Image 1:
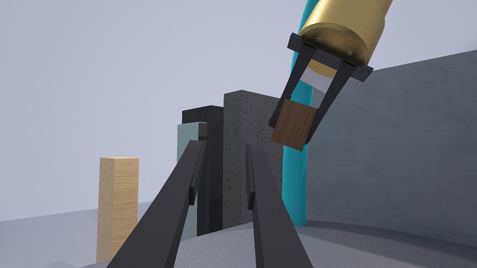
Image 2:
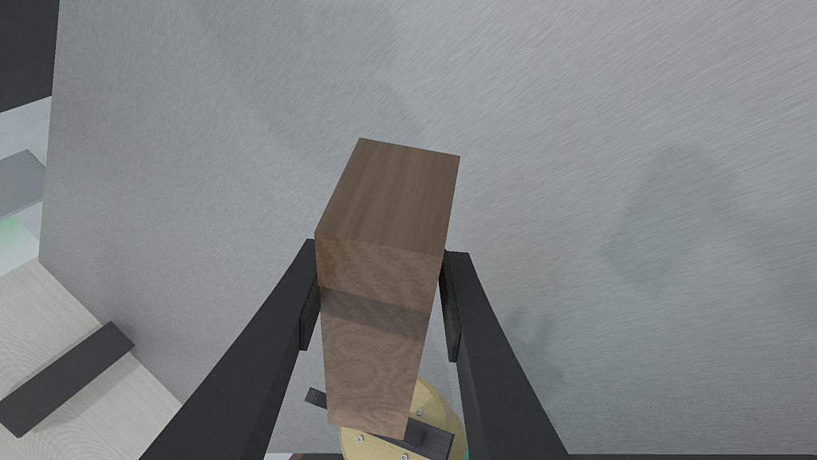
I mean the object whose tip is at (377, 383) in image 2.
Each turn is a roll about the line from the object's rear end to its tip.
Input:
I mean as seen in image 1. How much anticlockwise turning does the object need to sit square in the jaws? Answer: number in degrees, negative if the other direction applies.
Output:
-8

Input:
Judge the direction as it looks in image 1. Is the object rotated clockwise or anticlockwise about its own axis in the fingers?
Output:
Anticlockwise

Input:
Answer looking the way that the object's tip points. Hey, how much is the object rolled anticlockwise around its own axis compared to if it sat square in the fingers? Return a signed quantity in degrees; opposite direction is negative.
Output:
-8
